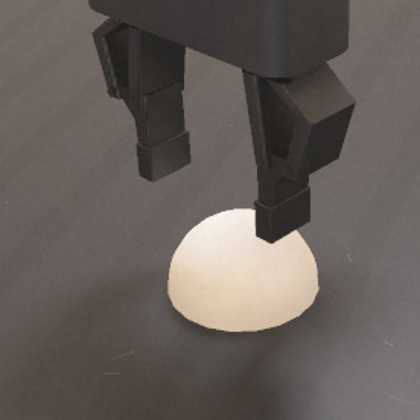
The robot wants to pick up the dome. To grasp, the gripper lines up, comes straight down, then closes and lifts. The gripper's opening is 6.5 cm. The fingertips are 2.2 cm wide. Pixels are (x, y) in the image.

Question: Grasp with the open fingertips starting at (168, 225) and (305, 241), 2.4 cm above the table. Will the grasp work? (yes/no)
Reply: no
